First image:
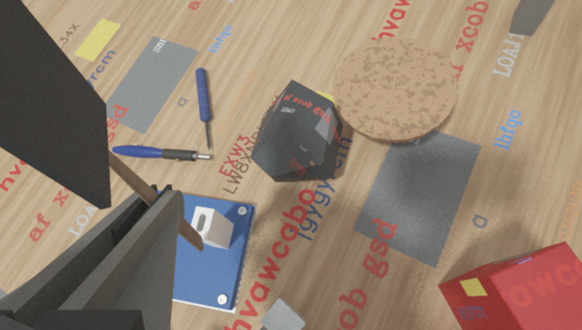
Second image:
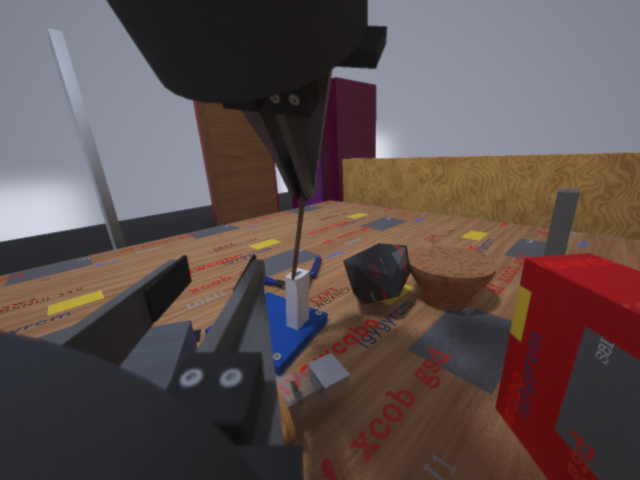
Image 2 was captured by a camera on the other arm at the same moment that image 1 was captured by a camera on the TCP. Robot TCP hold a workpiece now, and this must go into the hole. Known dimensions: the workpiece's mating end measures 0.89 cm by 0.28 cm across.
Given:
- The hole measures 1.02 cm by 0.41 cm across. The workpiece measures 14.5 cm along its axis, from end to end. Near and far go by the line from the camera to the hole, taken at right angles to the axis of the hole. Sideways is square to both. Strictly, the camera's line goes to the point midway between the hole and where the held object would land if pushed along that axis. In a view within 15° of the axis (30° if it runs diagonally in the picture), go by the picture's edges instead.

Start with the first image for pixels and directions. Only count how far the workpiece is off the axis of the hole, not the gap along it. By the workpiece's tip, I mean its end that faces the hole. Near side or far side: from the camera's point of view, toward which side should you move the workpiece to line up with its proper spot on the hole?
Far side
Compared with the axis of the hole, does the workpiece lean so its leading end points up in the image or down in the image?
Down
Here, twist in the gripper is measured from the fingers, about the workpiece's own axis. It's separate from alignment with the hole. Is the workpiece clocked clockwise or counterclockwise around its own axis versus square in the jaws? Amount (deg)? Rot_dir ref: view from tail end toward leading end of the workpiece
Counterclockwise, 15°
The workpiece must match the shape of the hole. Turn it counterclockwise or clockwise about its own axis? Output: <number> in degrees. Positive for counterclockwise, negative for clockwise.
-25
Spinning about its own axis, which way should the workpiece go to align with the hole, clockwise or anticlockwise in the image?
It should go clockwise.
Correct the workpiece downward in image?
No
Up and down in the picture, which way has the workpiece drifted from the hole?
Down
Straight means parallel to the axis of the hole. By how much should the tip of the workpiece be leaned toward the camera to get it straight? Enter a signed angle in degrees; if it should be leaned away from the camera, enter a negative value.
3°
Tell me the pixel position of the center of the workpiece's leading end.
[201, 244]
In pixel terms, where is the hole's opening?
[201, 222]
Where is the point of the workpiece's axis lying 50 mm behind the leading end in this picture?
[172, 217]
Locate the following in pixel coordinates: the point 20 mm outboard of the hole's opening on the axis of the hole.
[187, 214]
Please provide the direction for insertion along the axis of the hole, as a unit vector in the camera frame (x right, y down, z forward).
[0.10, 0.35, 0.93]
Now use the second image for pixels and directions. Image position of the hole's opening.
[297, 273]
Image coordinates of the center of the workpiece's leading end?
[293, 279]
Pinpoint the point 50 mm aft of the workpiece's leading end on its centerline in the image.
[301, 209]
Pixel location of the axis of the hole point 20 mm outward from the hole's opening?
[297, 249]
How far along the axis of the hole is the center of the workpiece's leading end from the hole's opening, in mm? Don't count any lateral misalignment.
3 mm
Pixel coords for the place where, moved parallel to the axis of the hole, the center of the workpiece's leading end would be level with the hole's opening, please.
[293, 282]
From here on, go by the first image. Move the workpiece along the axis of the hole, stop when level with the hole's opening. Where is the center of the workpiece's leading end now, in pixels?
[203, 245]
